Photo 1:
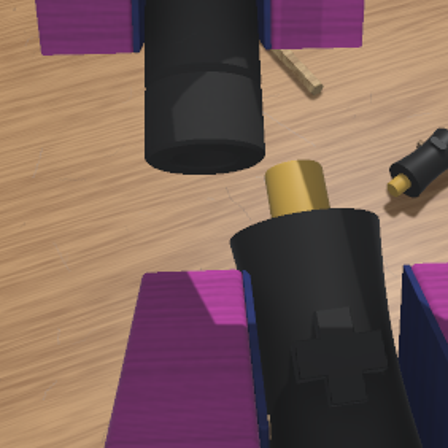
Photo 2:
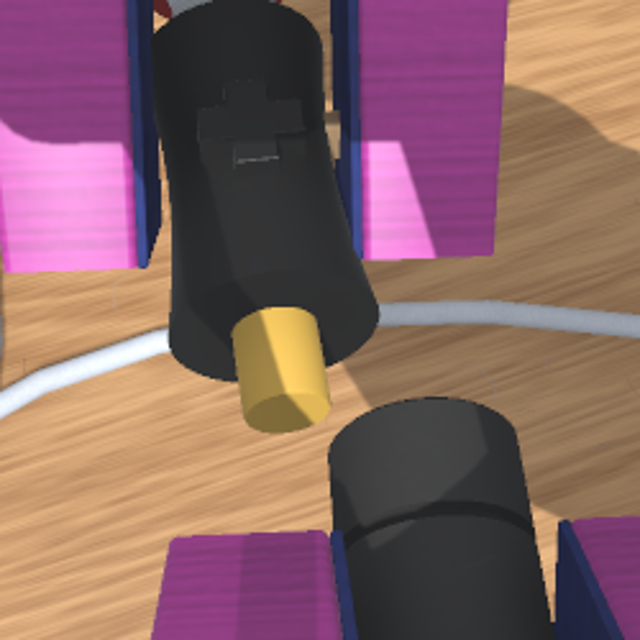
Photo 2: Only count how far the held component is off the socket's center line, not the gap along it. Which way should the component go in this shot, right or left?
It should go right.
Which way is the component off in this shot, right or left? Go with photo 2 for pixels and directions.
It's off to the left.
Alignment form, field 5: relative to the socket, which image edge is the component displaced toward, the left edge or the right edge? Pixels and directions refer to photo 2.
Left edge
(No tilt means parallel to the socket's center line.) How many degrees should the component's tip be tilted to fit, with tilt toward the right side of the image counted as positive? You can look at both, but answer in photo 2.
-5.0°
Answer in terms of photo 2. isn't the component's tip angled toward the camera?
no
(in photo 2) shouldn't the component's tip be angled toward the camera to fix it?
yes
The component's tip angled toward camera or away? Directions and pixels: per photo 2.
away
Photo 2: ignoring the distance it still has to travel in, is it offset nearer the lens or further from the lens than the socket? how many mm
nearer the lens, 2.7 mm
